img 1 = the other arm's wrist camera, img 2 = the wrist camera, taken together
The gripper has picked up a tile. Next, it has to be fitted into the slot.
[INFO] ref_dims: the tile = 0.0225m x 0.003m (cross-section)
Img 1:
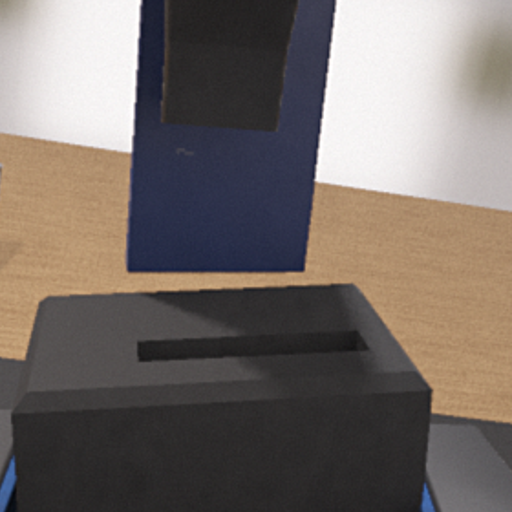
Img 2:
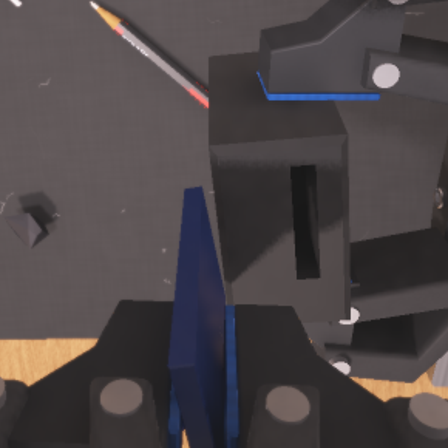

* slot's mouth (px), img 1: (252, 345)
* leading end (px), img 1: (215, 268)
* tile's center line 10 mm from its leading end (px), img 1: (222, 192)
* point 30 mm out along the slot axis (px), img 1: (258, 54)
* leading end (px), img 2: (205, 243)
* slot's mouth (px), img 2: (305, 224)
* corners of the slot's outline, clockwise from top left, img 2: (290, 166), (316, 164), (320, 278), (296, 279)
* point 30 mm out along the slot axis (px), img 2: (339, 372)
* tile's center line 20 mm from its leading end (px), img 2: (203, 326)
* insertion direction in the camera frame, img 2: [0.04, -0.40, 0.92]
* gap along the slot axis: 1.0 mm
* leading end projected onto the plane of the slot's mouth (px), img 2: (205, 240)
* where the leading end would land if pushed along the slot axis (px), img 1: (215, 276)
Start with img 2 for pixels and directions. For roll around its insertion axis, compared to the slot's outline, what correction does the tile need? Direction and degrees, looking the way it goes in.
Clockwise 5°
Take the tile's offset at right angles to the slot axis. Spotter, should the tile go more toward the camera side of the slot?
Yes
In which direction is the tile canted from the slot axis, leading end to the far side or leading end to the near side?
far side
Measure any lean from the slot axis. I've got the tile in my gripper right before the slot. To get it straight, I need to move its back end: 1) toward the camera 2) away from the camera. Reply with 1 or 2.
2
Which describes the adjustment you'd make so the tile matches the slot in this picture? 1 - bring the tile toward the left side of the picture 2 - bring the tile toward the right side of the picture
2
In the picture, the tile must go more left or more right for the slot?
More right
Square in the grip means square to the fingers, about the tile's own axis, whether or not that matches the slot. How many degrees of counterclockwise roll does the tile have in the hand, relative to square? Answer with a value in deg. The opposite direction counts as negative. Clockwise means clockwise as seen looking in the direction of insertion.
11
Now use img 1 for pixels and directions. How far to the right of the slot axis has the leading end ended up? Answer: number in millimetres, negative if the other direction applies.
-4.3
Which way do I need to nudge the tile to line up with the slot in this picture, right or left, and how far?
Right, 4.3 mm
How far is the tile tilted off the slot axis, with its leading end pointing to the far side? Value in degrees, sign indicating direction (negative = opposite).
-1
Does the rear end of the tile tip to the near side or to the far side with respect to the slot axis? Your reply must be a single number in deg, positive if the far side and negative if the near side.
1
